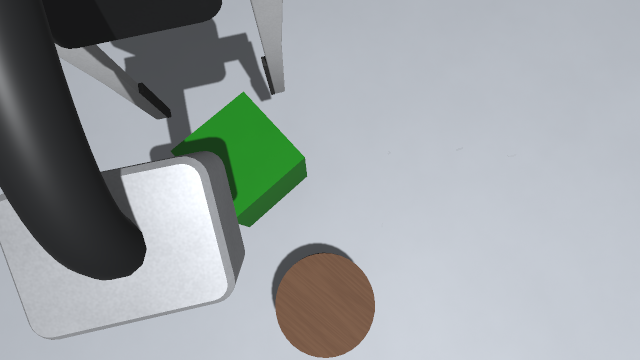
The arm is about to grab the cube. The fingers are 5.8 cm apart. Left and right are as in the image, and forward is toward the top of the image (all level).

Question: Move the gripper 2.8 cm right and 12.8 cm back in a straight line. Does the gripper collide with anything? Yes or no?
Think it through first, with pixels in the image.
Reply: Path of the gripper's tip: [221, 102] to [262, 338]
Height above the table: 7.9 cm to 7.9 cm
Nothing is in the way.
Answer: No
